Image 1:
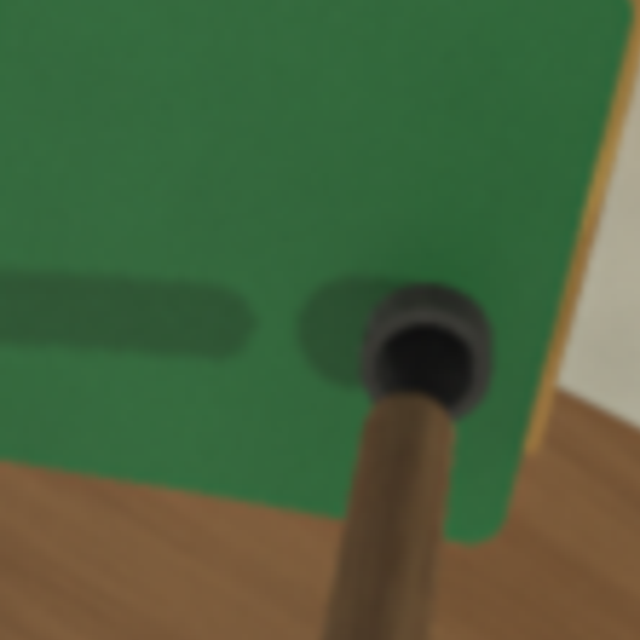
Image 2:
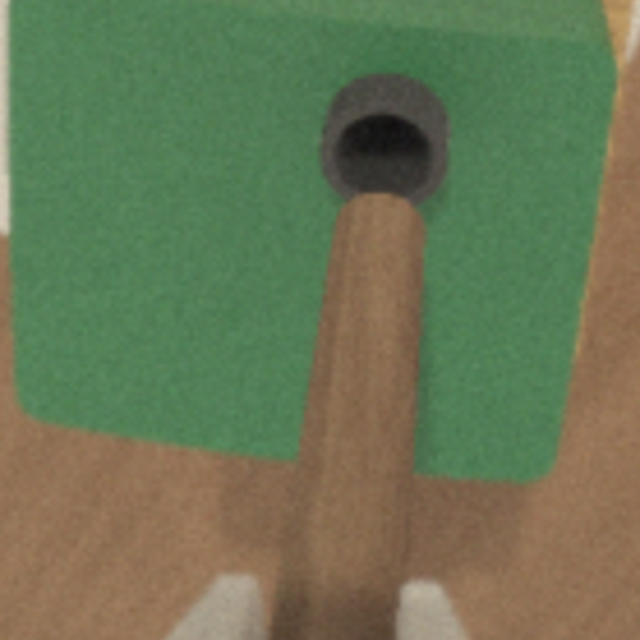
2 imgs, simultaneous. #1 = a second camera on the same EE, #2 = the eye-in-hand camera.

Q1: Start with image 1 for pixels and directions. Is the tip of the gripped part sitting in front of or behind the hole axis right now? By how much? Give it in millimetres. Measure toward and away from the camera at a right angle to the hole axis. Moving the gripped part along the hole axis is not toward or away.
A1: Behind, 0.4 mm
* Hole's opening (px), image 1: x=425, y=369
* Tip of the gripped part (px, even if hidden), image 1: x=409, y=428
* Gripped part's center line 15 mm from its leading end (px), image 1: x=395, y=519
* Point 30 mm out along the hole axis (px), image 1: x=404, y=542
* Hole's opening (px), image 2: x=383, y=157
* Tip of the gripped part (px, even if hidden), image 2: x=380, y=224
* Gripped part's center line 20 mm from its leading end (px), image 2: x=365, y=361
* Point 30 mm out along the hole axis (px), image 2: x=360, y=342
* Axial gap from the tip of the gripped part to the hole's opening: 11.1 mm
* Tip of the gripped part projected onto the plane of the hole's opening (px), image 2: x=387, y=164
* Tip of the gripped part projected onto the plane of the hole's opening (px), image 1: x=417, y=371
